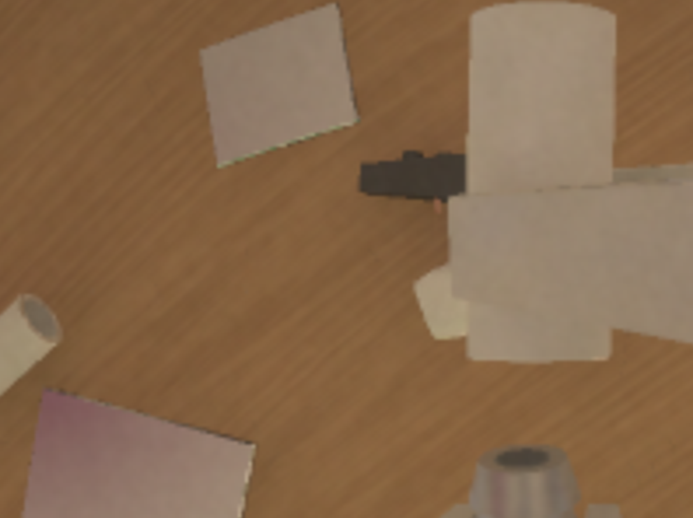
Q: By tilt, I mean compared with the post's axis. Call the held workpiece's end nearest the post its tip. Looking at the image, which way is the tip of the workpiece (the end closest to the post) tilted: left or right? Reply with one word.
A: left

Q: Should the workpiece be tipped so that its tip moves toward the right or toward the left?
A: Its tip should move toward the right.

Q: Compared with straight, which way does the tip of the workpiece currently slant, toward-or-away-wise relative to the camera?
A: Toward the camera

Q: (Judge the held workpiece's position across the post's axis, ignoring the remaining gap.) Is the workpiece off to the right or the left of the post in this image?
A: The right

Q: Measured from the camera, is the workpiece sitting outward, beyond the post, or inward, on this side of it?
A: Outward
